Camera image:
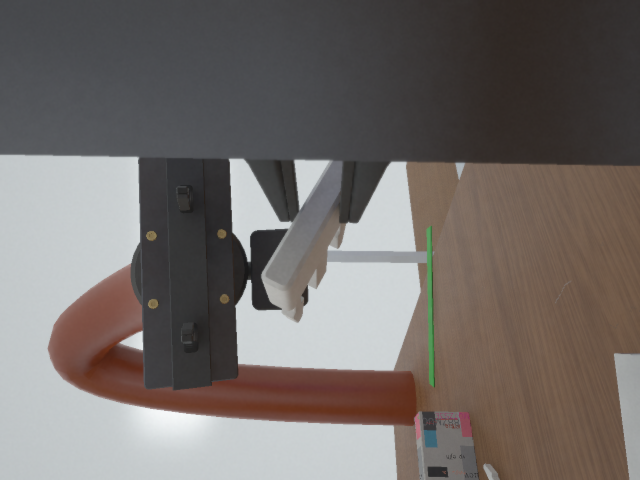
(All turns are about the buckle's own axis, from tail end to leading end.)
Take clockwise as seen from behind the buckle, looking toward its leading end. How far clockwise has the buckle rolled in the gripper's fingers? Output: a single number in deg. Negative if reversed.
26
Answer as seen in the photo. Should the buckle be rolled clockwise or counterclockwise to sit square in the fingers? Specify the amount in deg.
26° counterclockwise
